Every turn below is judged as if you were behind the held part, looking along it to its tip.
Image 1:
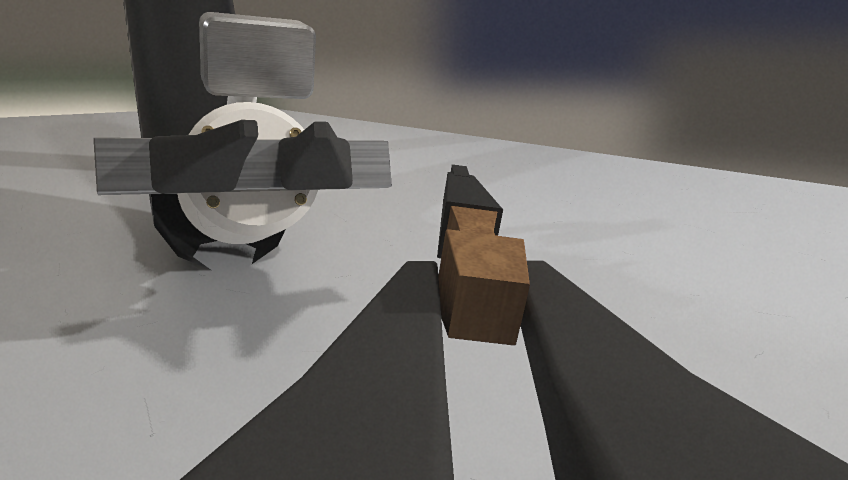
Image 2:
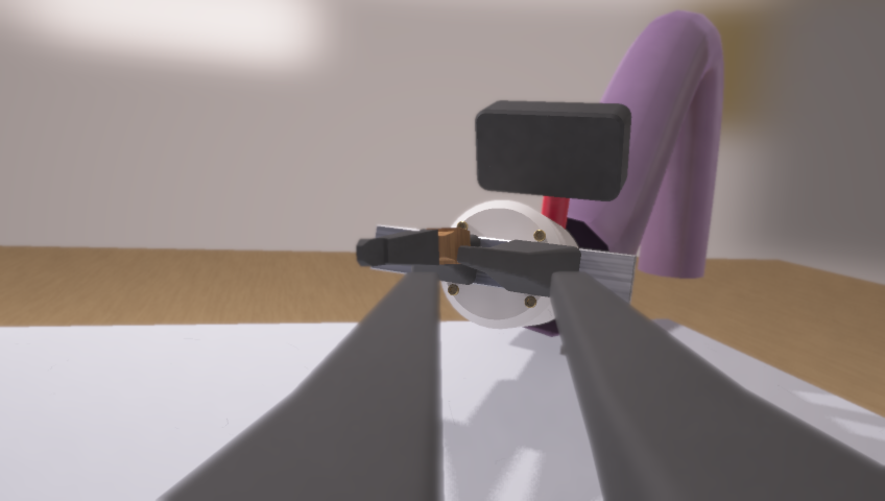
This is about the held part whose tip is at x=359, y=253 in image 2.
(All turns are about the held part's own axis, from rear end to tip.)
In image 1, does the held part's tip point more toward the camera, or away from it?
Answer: away
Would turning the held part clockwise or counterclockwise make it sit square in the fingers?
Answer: counterclockwise
